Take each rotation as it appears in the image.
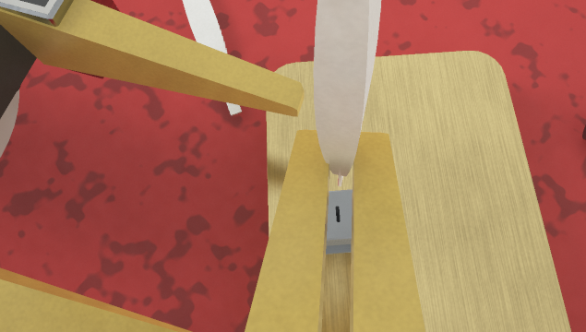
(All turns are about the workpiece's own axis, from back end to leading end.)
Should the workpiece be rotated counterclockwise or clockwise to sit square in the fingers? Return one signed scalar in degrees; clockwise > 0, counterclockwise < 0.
-10
